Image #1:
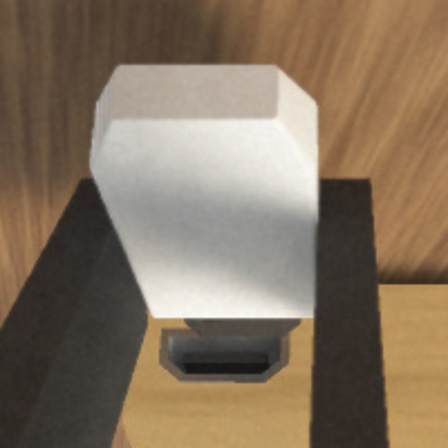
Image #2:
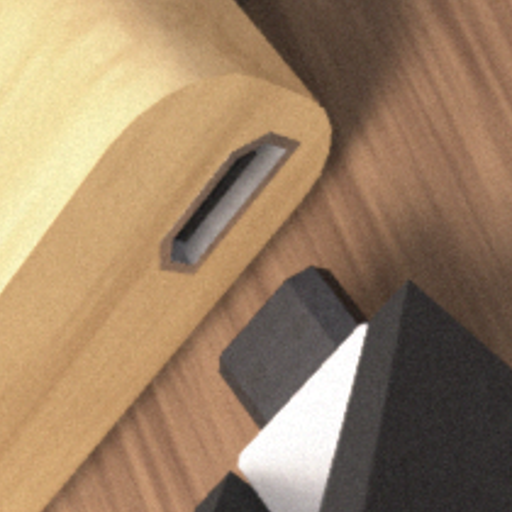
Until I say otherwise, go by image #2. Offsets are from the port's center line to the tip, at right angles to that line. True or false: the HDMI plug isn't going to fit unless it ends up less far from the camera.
True

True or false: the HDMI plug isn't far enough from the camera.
False

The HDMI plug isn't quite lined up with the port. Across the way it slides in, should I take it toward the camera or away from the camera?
toward

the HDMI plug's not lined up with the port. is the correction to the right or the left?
to the right

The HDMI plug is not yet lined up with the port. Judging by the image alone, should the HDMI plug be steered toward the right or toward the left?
Toward the right
